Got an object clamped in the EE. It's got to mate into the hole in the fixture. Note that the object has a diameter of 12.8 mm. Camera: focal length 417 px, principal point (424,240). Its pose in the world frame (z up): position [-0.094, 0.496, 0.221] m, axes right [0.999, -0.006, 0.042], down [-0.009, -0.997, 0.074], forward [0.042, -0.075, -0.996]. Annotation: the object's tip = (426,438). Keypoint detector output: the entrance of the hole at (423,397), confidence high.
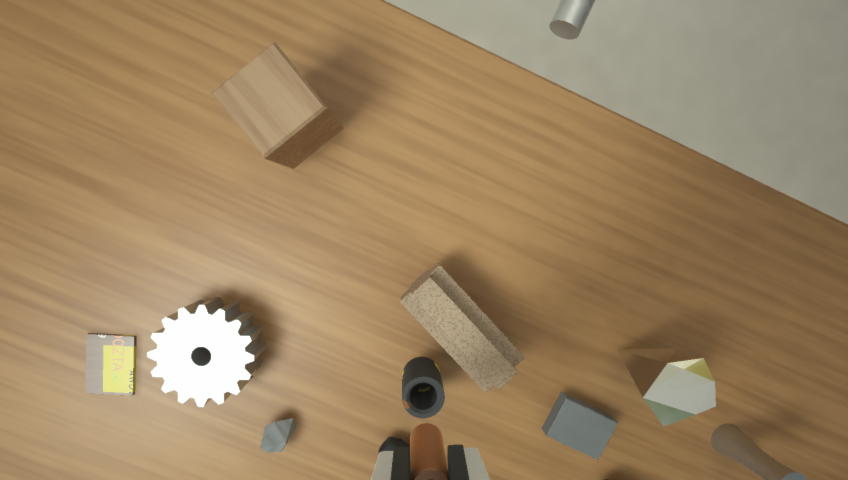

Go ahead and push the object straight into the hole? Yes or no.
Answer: Yes. It's lined up and straight, so guide it straight in.
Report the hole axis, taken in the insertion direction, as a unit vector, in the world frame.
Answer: [0.00, 0.00, -1.00]
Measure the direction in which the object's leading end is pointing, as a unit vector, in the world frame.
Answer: [0.00, 0.00, -1.00]
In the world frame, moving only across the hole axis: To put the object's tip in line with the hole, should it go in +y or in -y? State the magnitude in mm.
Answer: 0.0 mm
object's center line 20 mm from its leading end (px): (428,470)
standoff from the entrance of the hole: 36.0 mm
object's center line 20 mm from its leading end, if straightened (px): (428,470)
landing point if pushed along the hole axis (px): (422,397)
